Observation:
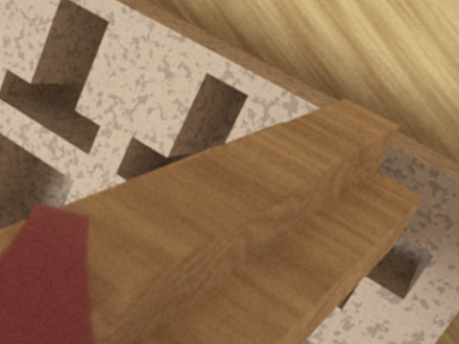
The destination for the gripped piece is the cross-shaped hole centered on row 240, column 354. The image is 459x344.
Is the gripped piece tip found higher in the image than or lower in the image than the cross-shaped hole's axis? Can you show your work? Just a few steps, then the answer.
Tip at (336, 182), cross-shaped hole at (354, 240)
Gap along the axis ≈ 19.1 mm
Pushed straight in, it lands at (350, 173)
Its miss has a component of 66.4 px up in the image
Scale that way ≈ 3.51 px/mm
Offset = 66.4 / 3.51 = 18.9 mm
=> Higher
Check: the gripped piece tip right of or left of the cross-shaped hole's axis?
Left
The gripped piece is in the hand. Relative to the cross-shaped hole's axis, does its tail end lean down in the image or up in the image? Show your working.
Tip at (336, 182)
50 mm back along its center line: (245, 242)
If it were straight, that would be at (282, 215)
The difference has a component of 31.6 px down in the image
At about 5.17 px/mm, that's 31.6 / 5.17 = 6.1 mm
Its tail end leans asin(6.1 / 50) = 7° that way, so its tip points up in the image
=> Down
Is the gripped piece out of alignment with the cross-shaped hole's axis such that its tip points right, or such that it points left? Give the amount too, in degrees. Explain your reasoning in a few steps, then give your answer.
Tip at (336, 182)
50 mm back along its center line: (245, 242)
If it were straight, that would be at (282, 215)
The difference has a component of 37.5 px left
At about 5.12 px/mm, that's 37.5 / 5.12 = 7.3 mm
Its tail end leans asin(7.3 / 50) = 8° that way, so its tip points right
=> Right, 8°
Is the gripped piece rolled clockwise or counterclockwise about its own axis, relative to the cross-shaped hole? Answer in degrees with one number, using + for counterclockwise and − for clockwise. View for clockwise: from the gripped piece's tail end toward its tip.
2
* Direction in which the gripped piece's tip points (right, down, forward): [0.57, -0.29, 0.77]
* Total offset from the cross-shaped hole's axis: 19.0 mm
